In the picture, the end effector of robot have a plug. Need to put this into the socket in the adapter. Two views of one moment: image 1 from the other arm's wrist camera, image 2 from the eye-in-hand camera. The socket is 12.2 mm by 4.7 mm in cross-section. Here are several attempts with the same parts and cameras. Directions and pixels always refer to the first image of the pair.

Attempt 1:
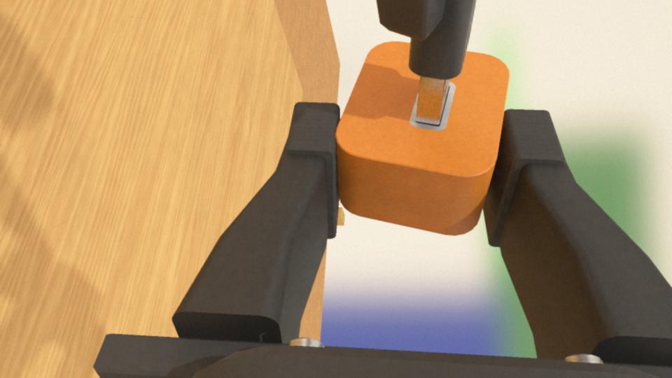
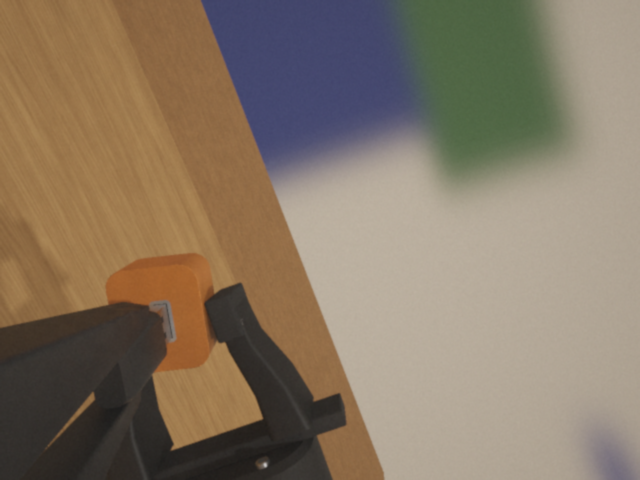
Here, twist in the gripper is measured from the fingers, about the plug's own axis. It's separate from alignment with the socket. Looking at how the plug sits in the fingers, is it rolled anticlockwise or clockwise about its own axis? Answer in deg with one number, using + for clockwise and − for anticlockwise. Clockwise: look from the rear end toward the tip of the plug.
-15
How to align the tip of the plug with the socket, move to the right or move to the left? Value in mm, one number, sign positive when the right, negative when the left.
0.1
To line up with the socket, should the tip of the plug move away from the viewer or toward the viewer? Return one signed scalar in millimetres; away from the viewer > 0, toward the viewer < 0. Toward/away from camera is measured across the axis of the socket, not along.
0.0
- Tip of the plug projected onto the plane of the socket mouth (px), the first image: (432, 103)

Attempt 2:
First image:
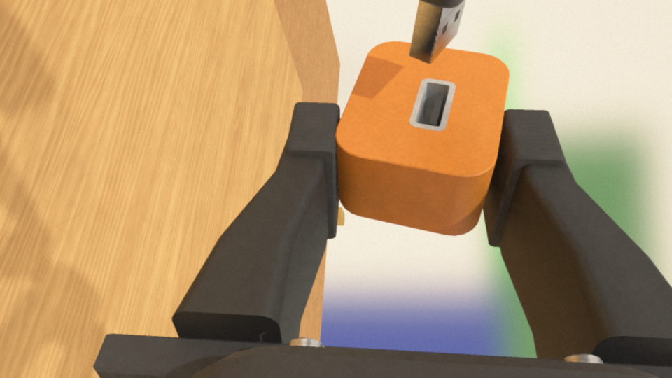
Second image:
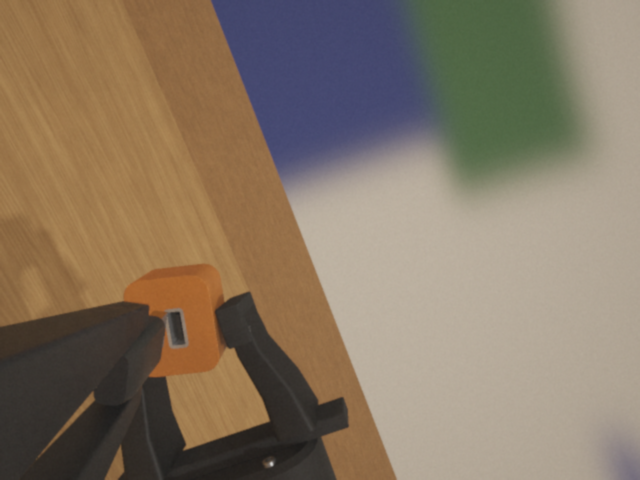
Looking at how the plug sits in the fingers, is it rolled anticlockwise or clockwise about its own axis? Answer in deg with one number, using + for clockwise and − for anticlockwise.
0
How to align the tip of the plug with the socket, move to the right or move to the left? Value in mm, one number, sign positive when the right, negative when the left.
1.3
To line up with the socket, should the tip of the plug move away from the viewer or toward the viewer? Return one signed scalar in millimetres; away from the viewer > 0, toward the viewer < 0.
-4.2
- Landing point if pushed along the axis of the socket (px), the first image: (428, 89)

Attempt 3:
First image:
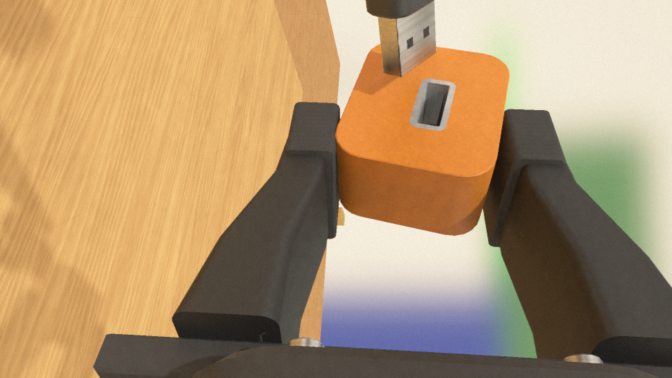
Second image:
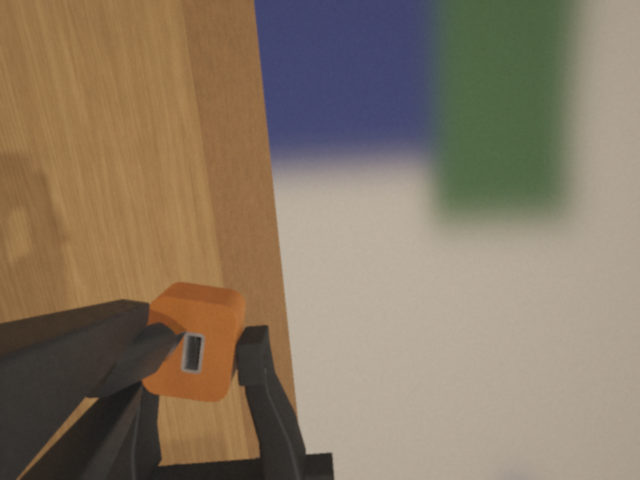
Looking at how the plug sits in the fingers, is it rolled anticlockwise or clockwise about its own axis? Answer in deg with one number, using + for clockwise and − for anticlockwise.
23
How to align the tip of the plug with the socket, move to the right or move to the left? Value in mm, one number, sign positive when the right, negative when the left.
5.2
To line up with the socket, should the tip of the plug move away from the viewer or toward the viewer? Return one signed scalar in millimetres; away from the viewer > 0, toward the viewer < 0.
-5.9
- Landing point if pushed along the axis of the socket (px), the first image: (408, 81)
